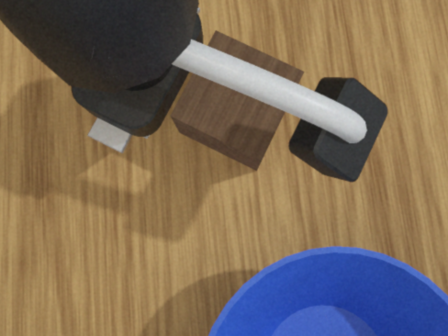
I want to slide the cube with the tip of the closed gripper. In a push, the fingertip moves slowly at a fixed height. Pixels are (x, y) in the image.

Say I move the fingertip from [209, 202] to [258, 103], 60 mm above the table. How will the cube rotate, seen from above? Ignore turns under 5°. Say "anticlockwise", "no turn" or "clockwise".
anticlockwise
